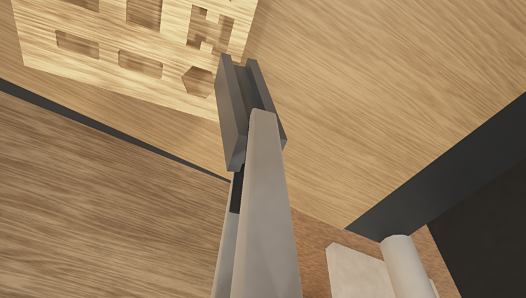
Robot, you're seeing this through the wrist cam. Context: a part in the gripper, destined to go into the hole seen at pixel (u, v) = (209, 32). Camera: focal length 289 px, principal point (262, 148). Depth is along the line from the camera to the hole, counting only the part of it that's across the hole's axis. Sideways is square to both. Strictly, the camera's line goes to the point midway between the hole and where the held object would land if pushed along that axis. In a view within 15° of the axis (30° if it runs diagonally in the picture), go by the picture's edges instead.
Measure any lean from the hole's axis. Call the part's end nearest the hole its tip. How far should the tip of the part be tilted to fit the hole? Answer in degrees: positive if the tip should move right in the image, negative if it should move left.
+15°

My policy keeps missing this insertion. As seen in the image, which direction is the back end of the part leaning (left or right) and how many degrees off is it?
Right, 15 degrees

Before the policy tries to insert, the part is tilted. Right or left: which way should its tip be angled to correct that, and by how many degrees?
Right, 15 degrees

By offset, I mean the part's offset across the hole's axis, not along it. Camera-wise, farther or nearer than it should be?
Farther

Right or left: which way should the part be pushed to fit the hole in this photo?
It should be pushed to the left.

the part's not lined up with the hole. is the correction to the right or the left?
to the left

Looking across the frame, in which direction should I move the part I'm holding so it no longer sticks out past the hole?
To the left.
